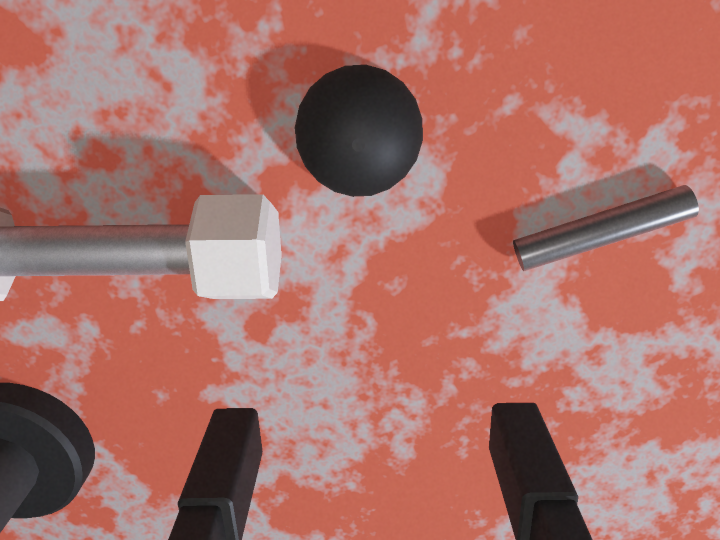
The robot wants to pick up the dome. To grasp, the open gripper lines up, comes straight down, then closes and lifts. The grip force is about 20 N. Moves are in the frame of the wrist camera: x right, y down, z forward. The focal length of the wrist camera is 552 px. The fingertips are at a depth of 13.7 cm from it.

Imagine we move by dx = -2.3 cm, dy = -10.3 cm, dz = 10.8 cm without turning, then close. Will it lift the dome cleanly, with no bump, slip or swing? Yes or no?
No
